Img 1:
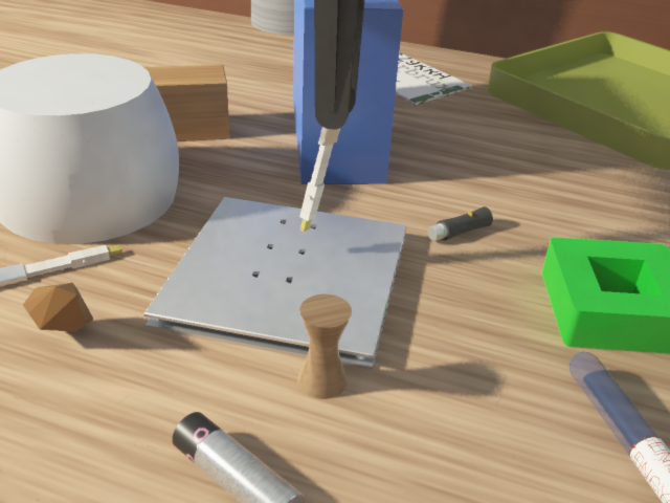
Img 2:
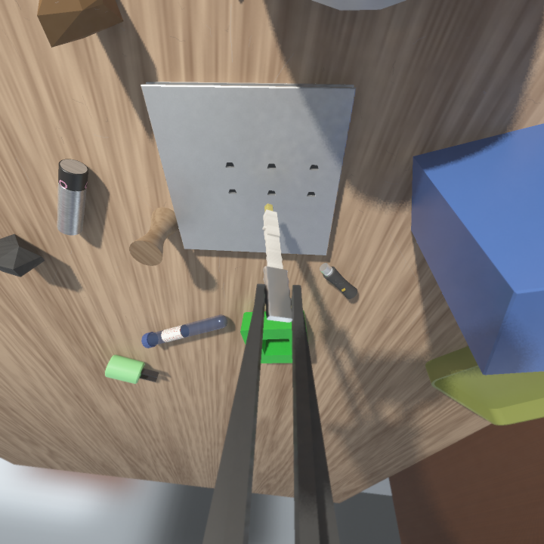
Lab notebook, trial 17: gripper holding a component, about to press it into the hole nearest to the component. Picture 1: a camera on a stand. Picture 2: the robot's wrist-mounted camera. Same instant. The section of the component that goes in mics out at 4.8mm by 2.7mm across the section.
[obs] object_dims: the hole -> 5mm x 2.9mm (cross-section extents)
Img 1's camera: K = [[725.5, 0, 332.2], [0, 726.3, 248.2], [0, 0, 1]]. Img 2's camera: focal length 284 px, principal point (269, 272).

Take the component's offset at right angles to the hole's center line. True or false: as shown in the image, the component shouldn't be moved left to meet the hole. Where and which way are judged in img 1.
False

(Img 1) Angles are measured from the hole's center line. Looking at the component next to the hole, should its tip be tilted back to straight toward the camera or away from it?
Its tip should be tilted back away from the camera.

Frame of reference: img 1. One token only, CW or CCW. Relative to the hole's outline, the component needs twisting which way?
CCW

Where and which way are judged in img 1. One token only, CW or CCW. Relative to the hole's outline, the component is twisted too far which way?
CW

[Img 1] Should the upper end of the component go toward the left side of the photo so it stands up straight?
Yes
